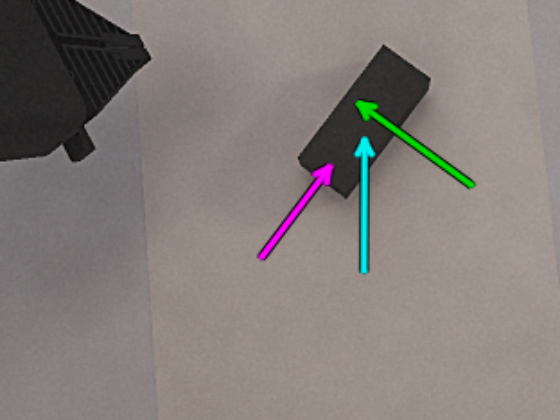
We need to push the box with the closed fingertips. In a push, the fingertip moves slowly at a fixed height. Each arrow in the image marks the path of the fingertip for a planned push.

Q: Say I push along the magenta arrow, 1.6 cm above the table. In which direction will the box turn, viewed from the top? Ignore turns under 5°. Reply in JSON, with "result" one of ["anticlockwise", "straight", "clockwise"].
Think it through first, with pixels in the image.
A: The push goes from [261, 257] to [329, 167].
In the image, it goes mostly up.
The center of mass is at [364, 122].
The push's line passes through the center of mass.
Pushing up, through the center of mass, slides it with almost no turn.
Answer: {"result": "straight"}
